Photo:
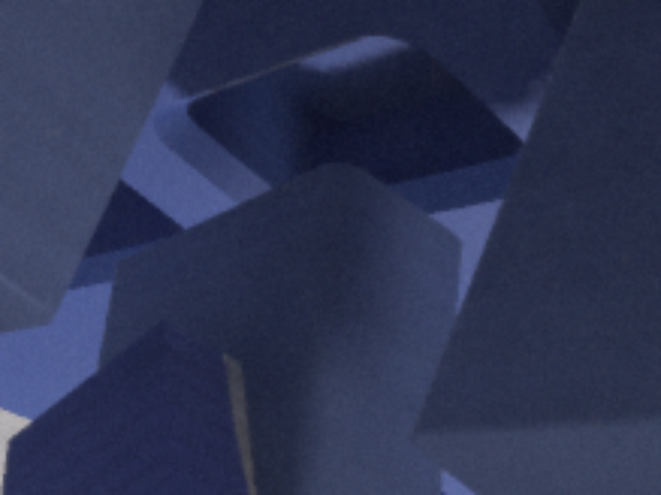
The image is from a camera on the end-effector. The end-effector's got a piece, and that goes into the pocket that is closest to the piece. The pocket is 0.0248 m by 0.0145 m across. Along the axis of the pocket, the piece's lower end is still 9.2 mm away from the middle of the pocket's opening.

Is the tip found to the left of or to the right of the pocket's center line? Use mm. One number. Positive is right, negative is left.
-0.6
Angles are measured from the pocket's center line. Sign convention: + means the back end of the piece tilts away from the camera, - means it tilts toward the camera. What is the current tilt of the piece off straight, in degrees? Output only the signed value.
-6
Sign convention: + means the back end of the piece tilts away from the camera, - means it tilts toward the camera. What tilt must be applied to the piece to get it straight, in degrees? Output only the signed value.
+6
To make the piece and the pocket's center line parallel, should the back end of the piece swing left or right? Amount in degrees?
Left, 13°
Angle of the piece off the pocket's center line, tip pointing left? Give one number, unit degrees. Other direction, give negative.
13
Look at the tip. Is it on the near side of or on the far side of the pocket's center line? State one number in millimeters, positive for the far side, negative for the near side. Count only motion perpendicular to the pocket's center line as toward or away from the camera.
1.0
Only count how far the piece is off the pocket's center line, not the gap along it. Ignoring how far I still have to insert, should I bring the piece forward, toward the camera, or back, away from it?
I should bring it forward.
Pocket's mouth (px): (334, 149)
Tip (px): (280, 255)
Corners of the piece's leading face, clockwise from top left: (105, 265), (343, 152), (475, 245), (230, 338)
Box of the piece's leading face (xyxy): [105, 152, 475, 338]
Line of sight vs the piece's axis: 58°
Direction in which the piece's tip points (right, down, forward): [0.19, -0.90, 0.38]
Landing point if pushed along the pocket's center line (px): (324, 152)
